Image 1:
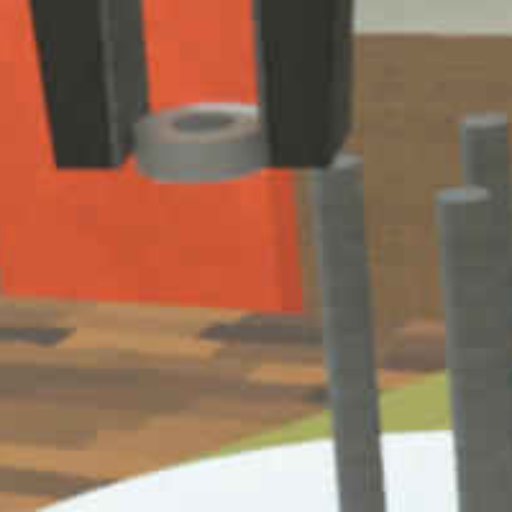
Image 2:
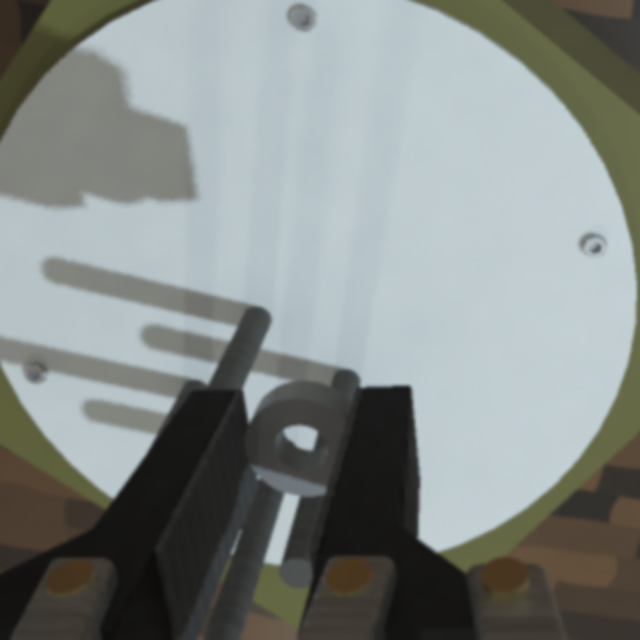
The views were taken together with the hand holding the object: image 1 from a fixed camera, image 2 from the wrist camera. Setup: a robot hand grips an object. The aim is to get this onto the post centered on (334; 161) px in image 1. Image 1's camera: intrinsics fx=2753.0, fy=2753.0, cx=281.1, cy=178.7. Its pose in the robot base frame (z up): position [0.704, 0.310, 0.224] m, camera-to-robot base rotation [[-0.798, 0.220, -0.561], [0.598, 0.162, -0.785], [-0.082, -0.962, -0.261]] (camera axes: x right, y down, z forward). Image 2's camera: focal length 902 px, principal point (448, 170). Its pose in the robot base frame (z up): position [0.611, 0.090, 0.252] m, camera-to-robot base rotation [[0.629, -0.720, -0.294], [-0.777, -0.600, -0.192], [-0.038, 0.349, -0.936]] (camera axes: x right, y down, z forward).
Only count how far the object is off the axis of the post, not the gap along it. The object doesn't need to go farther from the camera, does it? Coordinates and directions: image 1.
Yes, it does.
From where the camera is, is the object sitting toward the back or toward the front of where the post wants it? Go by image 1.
front
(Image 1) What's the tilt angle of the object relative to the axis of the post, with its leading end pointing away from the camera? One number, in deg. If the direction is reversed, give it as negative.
1.8
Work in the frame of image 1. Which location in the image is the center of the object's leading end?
(205, 163)
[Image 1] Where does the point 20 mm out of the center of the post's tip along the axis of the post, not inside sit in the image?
(322, 7)
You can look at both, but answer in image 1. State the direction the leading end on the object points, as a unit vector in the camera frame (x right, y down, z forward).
[0.06, 0.95, 0.29]
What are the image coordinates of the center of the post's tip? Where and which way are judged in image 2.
(297, 573)
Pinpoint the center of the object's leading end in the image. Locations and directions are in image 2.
(308, 427)
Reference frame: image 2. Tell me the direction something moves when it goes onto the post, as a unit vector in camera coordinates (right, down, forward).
[0.04, -0.35, 0.94]
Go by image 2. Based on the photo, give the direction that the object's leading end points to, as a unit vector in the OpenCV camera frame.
[0.07, -0.32, 0.94]
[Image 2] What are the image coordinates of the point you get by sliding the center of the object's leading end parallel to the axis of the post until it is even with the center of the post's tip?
(320, 387)
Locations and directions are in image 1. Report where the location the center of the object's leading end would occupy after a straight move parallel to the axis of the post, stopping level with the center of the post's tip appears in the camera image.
(213, 248)
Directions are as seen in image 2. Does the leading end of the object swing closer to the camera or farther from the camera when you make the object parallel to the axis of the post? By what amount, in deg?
Closer, 0.9 degrees
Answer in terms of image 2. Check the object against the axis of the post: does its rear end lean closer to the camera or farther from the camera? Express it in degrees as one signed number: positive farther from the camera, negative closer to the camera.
-0.9
